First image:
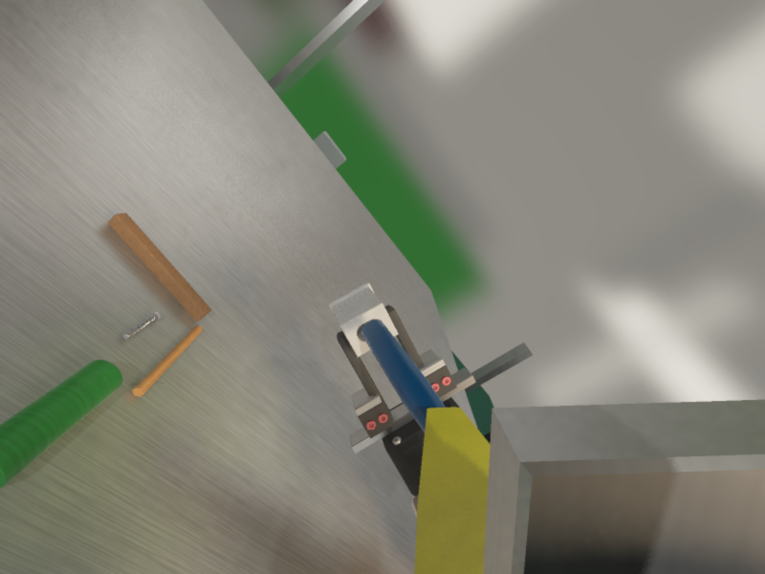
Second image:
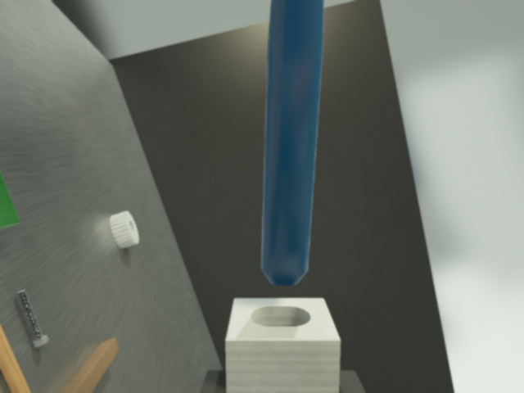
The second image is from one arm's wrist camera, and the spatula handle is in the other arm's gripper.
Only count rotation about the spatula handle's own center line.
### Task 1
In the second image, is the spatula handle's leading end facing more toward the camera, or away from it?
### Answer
Away
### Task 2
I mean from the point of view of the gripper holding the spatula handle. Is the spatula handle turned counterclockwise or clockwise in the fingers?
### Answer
Counterclockwise
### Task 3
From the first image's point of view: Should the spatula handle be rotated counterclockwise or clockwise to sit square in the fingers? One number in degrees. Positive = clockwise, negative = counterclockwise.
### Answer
29
